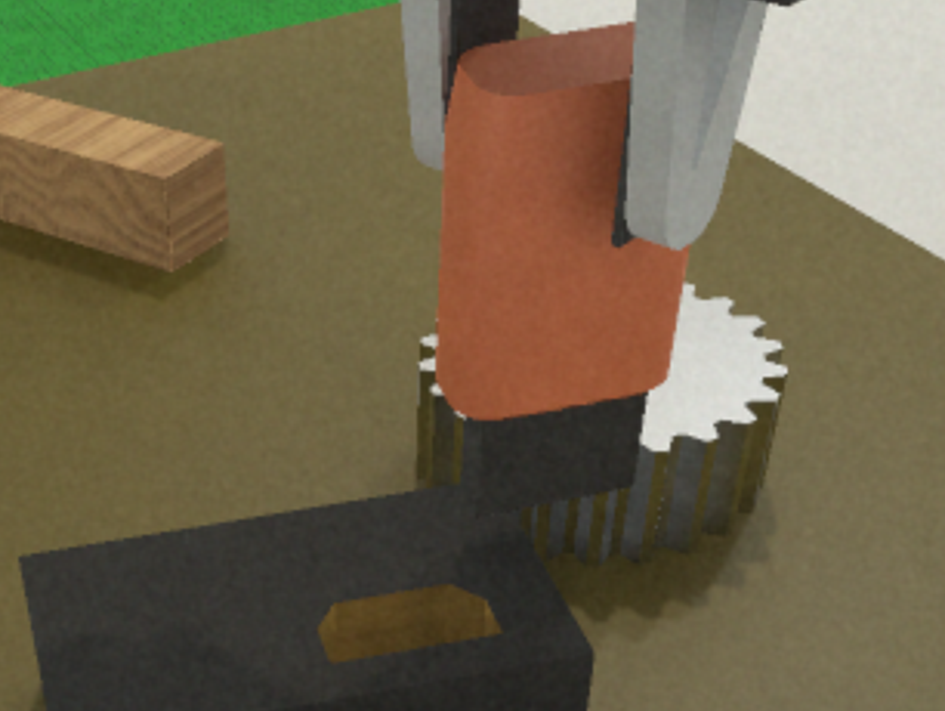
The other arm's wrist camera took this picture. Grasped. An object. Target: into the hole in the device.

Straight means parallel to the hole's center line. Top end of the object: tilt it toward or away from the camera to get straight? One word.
away

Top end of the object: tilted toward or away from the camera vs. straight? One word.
toward
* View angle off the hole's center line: 52°
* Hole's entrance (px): (404, 620)

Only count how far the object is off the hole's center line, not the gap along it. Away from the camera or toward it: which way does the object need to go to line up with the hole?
toward
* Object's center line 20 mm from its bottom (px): (555, 329)
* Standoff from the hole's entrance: 6.8 mm
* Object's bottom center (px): (540, 479)
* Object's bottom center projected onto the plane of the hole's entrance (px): (535, 527)

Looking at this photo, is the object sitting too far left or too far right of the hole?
It's sitting too far right.
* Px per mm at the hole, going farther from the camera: 5.4
